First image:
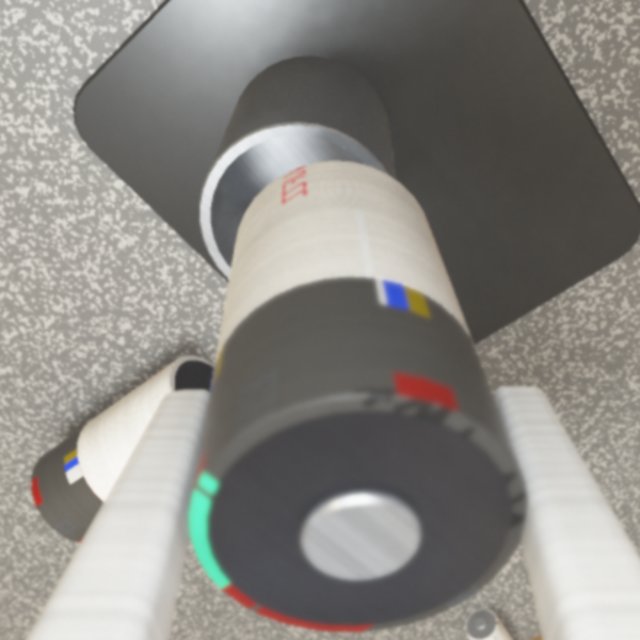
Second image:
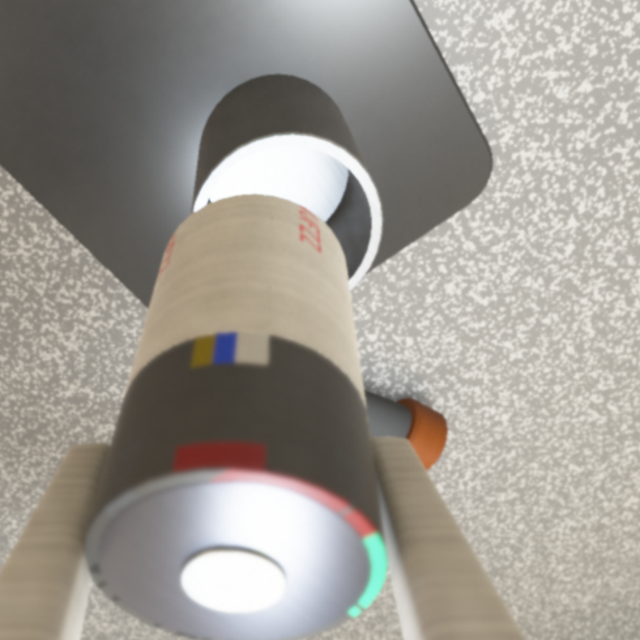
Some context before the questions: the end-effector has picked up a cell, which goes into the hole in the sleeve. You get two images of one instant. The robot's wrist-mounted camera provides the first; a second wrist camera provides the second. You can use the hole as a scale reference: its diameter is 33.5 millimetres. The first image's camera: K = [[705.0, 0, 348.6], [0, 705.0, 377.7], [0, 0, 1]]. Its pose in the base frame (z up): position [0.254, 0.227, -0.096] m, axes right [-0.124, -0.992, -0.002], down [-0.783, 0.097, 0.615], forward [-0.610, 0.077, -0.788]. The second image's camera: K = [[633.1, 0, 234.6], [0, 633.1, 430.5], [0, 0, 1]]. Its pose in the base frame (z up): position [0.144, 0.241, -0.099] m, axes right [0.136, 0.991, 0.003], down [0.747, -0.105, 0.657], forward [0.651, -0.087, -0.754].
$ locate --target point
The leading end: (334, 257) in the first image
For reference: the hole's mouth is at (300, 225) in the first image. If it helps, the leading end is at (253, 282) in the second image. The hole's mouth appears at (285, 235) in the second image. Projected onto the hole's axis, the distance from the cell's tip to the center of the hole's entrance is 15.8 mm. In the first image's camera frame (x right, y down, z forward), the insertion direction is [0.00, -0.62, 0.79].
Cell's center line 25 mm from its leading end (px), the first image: (342, 336)
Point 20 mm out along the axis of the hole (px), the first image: (293, 279)
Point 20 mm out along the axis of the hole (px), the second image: (293, 284)
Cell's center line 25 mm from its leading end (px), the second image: (247, 369)
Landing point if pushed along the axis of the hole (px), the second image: (251, 244)
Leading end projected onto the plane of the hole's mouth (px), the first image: (336, 216)

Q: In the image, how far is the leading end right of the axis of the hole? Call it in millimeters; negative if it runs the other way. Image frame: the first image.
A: 6.5

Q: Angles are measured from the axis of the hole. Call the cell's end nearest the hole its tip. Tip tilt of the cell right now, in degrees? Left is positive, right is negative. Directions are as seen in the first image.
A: +3.2°

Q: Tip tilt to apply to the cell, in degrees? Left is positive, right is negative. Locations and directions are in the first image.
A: -3.2°

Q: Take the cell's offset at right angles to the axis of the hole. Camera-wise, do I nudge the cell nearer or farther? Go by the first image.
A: farther

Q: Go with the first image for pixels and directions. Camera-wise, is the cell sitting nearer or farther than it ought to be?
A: nearer

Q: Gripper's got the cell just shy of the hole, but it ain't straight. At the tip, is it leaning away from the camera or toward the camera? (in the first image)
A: Away

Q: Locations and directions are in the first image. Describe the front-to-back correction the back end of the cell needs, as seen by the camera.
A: Leaning away from the camera
